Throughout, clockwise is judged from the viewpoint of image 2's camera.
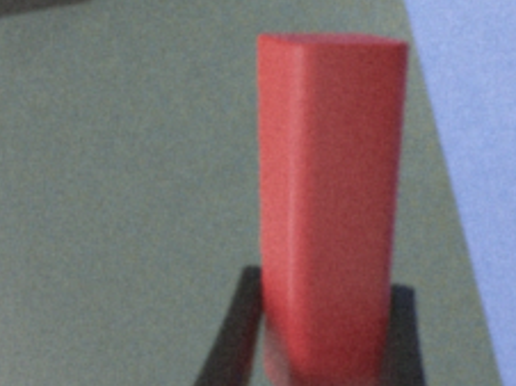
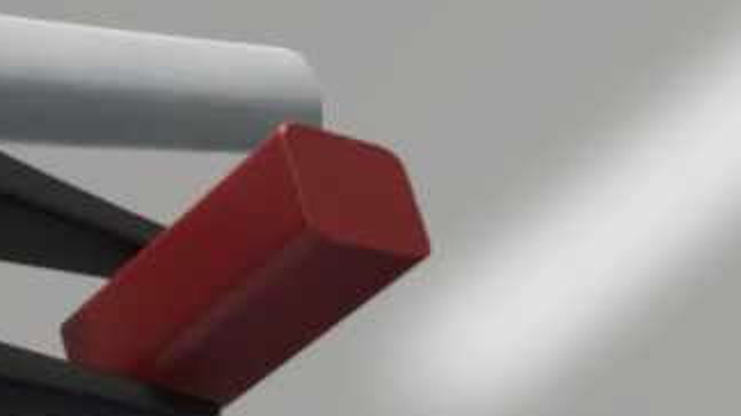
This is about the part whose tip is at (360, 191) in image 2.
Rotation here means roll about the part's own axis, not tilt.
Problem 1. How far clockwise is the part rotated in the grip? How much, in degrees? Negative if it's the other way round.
-26.8
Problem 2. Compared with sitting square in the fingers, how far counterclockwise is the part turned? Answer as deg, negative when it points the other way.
26.8
